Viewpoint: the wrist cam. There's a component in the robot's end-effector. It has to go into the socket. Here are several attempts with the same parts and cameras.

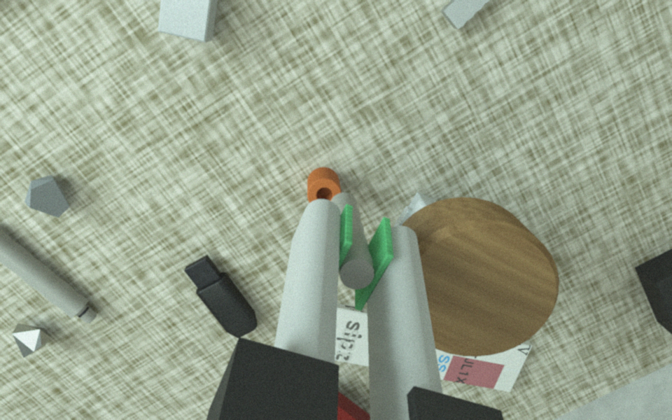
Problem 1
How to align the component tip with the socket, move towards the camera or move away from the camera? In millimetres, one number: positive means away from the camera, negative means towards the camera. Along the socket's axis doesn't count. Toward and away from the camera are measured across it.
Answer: 1

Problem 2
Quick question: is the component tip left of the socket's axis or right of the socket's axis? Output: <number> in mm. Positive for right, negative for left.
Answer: 7

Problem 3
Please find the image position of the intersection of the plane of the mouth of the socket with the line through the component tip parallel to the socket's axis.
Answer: (341, 191)

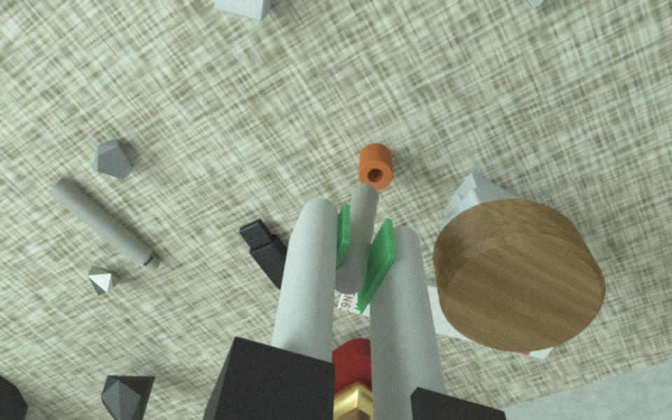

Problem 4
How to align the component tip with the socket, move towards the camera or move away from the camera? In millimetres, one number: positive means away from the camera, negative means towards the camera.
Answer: 0

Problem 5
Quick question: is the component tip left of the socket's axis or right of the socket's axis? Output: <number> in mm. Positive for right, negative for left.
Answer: -3

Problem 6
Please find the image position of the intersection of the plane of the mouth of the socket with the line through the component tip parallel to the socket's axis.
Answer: (367, 175)

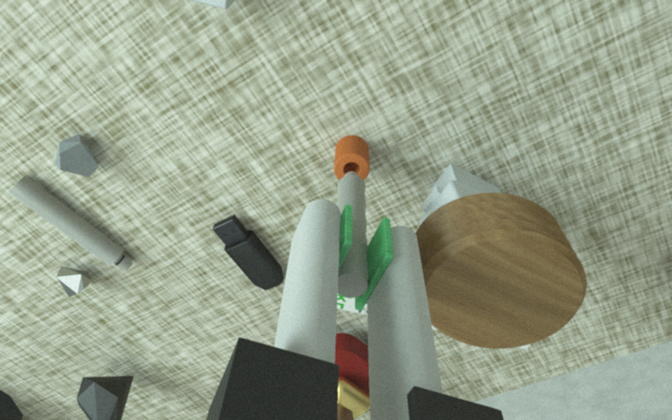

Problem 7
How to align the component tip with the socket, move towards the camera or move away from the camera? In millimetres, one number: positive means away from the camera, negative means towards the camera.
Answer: 0

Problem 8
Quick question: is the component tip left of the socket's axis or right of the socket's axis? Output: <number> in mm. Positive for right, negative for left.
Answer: 0

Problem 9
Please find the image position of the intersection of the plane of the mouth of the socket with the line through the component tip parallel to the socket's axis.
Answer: (351, 169)

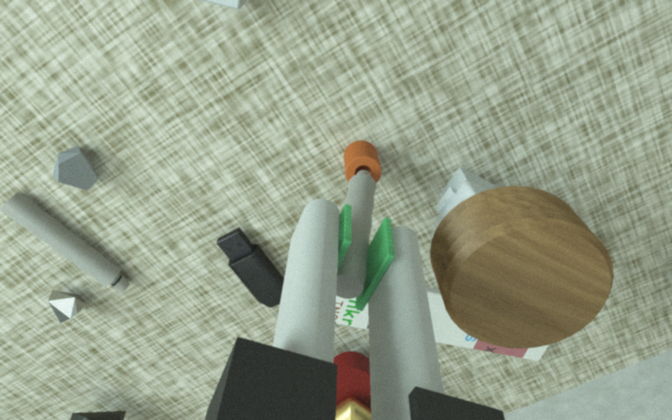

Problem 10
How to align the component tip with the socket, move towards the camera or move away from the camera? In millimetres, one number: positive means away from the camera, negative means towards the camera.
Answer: 0

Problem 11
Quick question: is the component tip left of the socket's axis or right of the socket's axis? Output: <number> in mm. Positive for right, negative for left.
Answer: 0

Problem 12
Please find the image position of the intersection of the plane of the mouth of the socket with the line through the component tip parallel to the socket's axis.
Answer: (363, 173)

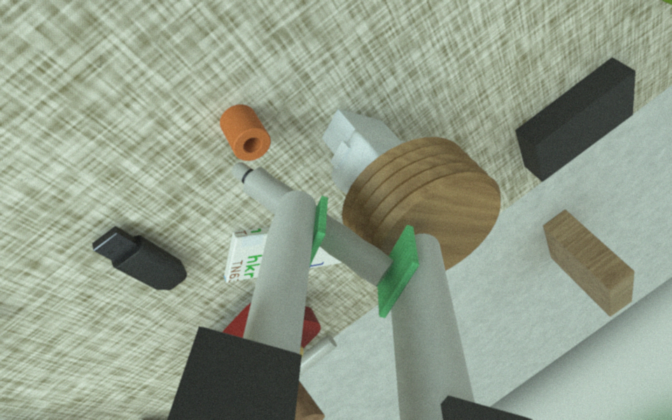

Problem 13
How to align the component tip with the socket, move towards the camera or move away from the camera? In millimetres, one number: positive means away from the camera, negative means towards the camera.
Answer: 4

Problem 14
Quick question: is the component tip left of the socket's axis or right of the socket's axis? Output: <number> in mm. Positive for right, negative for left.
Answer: -9

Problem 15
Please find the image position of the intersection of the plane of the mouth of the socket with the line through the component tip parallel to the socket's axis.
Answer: (227, 150)

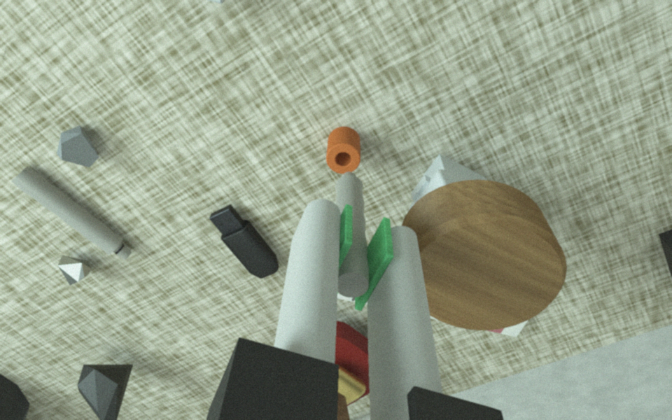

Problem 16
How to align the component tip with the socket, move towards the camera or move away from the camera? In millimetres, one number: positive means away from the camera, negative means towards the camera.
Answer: 0

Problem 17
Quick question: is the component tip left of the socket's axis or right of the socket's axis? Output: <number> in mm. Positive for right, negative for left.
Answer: 3

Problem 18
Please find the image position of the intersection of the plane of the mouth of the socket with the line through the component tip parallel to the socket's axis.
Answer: (349, 159)

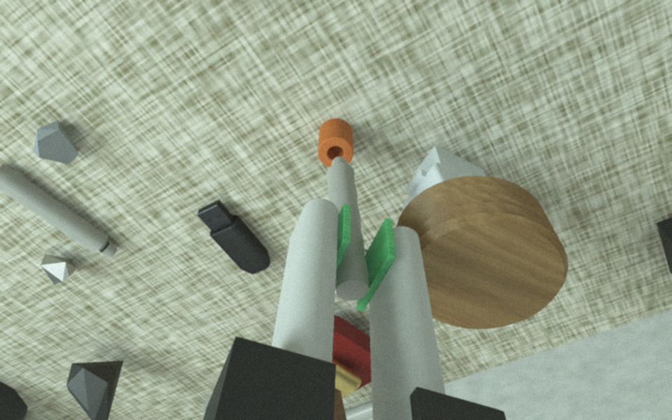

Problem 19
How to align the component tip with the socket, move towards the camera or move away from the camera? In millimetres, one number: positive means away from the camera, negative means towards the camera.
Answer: 1

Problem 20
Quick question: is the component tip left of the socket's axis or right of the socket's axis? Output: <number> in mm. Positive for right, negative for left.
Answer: 1

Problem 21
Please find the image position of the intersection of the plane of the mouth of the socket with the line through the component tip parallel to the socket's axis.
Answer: (339, 150)
